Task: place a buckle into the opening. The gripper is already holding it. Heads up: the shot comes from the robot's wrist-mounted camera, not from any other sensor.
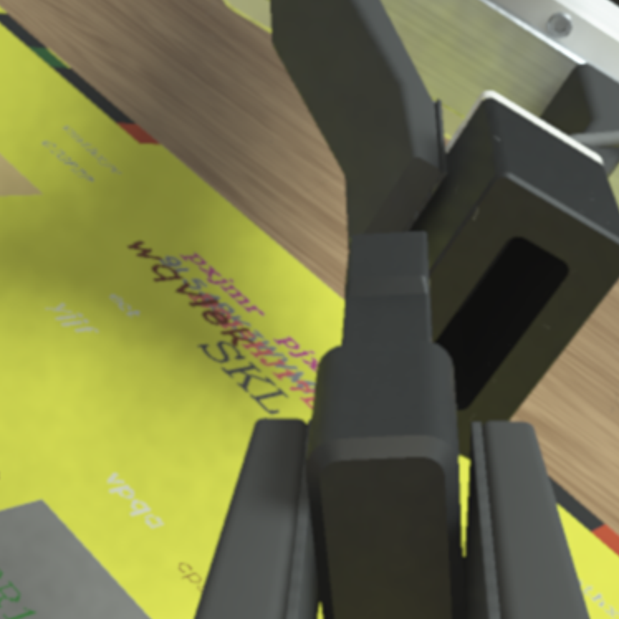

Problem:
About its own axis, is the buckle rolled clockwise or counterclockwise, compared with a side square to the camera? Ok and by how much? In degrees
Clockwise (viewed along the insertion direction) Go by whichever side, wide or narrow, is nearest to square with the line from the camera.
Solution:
Counterclockwise, 4 degrees
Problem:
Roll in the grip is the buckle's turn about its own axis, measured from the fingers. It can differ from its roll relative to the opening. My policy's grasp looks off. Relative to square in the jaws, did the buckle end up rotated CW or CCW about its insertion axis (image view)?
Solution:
CCW
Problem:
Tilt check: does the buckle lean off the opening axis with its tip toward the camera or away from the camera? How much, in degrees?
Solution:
Toward, 1 degree
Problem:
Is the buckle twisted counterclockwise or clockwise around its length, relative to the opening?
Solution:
Counterclockwise
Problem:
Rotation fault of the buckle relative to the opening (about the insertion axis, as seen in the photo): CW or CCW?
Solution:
CCW
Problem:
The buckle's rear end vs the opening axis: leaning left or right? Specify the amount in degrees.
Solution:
0 degrees
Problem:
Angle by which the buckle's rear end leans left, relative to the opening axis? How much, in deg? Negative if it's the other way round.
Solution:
0
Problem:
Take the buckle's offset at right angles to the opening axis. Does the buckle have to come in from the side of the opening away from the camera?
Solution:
No
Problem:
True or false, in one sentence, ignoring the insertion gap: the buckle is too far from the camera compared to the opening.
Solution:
False, it is not too far from the camera.
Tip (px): [394, 325]
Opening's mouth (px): [487, 326]
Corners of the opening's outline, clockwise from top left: [513, 231], [574, 266], [463, 415], [404, 383]
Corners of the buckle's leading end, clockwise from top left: [349, 235], [426, 231], [435, 409], [363, 413]
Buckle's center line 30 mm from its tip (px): [392, 515]
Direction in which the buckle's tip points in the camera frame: [0.01, -0.51, 0.86]
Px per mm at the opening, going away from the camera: 7.8
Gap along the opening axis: 19.9 mm
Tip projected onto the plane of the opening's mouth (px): [395, 240]
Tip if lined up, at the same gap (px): [498, 420]
